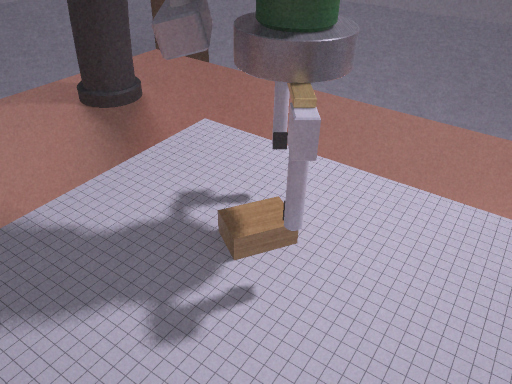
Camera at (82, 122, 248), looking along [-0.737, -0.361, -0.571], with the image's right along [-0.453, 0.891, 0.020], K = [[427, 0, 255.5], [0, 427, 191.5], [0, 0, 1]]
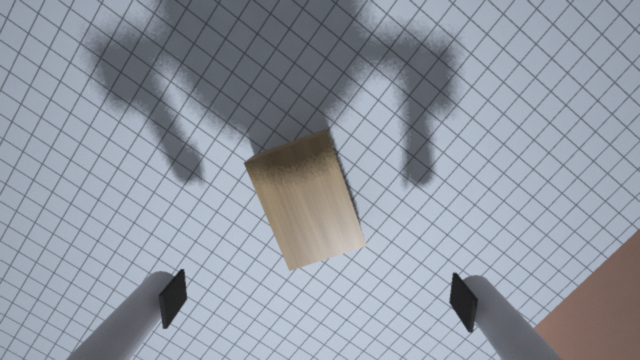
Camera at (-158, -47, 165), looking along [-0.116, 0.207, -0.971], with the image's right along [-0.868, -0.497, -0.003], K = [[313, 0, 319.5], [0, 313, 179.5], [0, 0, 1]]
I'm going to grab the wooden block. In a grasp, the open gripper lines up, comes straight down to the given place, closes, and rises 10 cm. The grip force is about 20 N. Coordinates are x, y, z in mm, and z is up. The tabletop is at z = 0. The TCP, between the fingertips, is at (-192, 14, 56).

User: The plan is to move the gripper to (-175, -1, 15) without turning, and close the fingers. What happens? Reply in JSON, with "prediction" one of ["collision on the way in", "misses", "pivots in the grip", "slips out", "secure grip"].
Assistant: {"prediction": "secure grip"}

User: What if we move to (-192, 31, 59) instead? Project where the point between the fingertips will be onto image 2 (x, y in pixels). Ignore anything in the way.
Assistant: (296, 325)

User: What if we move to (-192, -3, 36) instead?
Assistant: (337, 230)

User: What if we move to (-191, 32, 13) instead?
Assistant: (300, 266)

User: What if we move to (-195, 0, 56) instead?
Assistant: (344, 261)

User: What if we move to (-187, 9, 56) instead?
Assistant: (314, 270)

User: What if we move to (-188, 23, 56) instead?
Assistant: (297, 300)

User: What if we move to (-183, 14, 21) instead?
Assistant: (303, 237)

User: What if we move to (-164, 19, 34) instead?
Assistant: (259, 238)
